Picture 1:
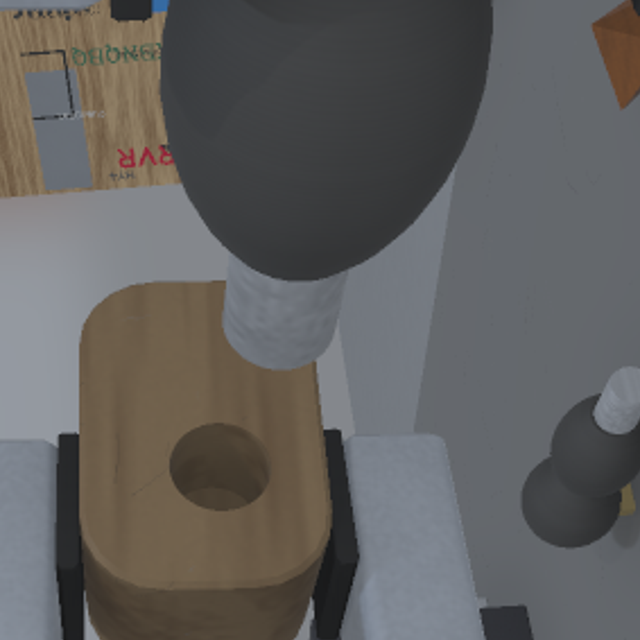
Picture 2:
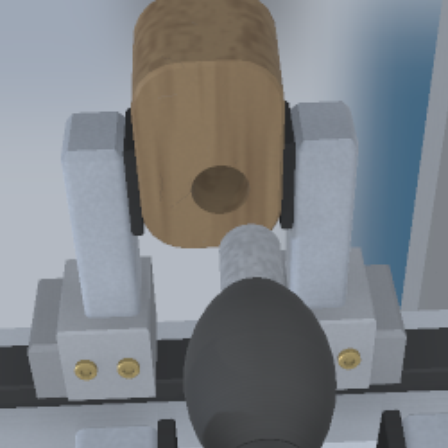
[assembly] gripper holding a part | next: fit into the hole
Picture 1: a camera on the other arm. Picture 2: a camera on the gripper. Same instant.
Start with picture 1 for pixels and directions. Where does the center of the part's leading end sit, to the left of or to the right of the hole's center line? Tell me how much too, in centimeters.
Right, 0.33 cm
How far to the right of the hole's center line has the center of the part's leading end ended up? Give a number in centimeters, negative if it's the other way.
0.33
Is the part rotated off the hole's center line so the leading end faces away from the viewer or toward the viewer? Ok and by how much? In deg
0°
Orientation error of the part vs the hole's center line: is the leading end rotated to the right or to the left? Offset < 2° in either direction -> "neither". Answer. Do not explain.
neither
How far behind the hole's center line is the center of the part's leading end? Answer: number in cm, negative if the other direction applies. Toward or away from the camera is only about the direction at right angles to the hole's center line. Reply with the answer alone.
0.36
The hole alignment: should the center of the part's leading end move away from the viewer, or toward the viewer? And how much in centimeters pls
Toward, 0.36 cm
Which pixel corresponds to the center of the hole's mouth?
(220, 466)
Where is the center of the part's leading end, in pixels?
(278, 326)
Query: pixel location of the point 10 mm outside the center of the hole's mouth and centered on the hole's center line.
(227, 406)
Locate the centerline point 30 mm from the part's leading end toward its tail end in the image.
(328, 25)
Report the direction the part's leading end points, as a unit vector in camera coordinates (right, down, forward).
[-0.01, 0.46, 0.89]
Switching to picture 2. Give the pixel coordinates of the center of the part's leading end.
(249, 247)
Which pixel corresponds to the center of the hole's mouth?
(220, 190)
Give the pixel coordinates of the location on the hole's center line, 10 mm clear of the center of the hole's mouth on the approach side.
(222, 231)
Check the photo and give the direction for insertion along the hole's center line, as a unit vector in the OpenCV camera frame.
[-0.03, -0.82, 0.58]
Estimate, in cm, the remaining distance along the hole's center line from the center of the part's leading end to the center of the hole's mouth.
1.74 cm
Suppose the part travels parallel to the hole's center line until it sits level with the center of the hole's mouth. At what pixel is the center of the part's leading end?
(244, 173)
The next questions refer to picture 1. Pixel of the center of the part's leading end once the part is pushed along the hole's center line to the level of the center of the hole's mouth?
(259, 438)
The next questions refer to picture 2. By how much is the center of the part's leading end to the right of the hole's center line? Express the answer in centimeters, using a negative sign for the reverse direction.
0.40
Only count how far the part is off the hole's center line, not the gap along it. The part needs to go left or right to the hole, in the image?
Left
